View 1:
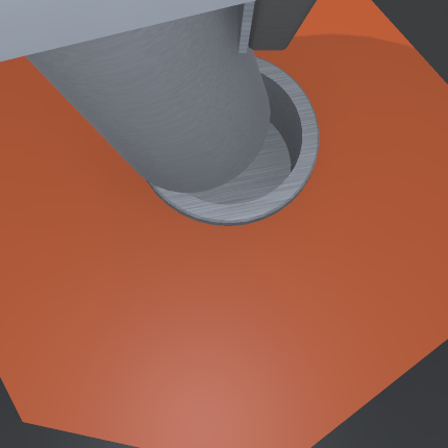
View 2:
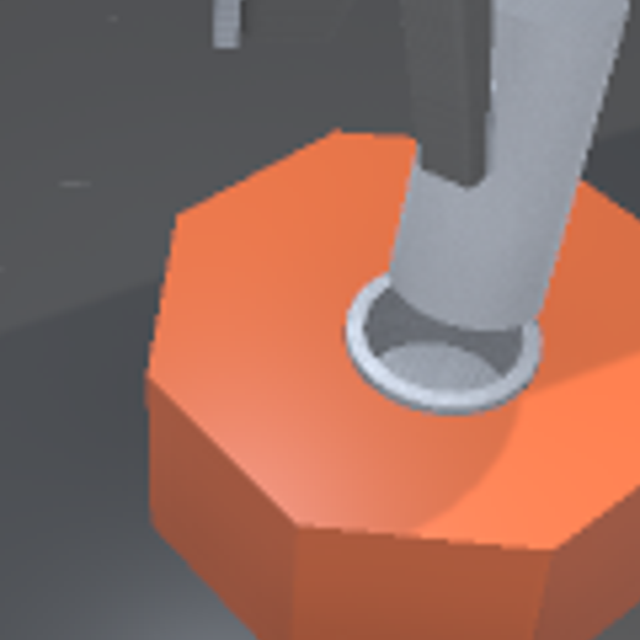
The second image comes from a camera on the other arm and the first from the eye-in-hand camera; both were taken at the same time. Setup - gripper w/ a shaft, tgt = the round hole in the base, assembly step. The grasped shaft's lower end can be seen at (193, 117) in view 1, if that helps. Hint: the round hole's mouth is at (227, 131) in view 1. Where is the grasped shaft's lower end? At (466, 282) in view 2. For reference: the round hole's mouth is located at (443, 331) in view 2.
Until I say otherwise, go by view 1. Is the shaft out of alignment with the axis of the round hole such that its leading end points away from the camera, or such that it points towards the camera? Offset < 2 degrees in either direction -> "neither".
neither

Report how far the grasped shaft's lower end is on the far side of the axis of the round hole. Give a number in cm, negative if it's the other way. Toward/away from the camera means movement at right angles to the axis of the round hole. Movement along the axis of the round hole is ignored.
-0.05

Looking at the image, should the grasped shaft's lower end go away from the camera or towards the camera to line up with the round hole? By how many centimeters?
0.05 cm away

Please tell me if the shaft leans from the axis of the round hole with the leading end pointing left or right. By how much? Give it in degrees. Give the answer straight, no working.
12 degrees right

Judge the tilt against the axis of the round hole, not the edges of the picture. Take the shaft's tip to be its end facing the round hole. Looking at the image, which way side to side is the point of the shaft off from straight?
Right

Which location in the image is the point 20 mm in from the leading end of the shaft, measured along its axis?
(165, 70)

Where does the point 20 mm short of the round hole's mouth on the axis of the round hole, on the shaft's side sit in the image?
(231, 86)

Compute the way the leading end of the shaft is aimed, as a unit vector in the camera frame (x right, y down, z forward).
[0.20, 0.42, 0.89]

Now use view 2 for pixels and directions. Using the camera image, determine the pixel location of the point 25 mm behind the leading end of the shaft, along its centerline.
(495, 167)

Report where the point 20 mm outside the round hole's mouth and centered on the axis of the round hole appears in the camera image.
(454, 253)

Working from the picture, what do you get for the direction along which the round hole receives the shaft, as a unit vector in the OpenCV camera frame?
[-0.01, 0.76, 0.65]

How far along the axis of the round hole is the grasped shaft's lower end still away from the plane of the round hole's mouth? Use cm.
0.75 cm

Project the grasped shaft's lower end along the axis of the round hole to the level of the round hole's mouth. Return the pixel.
(462, 310)

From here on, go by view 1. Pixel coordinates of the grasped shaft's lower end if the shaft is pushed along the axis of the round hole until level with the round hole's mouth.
(193, 133)
